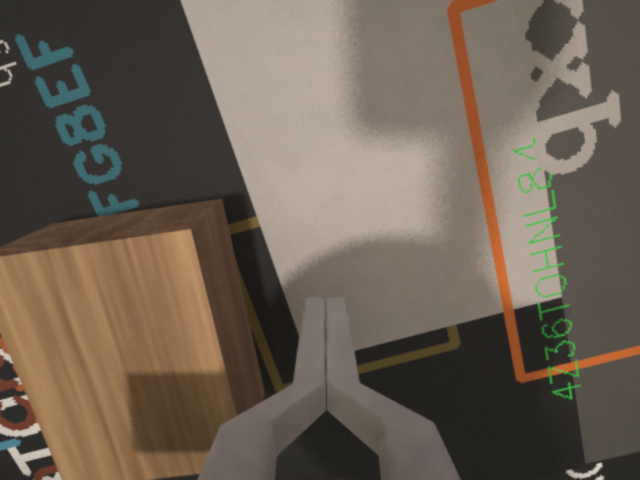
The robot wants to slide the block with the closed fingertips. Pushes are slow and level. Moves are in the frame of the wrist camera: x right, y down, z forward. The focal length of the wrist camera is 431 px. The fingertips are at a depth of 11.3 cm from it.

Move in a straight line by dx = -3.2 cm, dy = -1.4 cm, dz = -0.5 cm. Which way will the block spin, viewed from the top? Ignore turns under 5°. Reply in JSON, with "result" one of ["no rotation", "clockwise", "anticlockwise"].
{"result": "anticlockwise"}

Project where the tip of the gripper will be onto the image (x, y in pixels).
(195, 260)

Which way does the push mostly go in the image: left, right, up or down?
left

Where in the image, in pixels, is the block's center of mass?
(146, 339)

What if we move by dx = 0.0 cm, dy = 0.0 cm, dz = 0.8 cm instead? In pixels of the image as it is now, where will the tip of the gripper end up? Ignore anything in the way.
(324, 309)

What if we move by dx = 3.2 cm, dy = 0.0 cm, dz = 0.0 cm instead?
(448, 313)

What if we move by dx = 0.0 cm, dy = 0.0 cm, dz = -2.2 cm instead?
(326, 331)
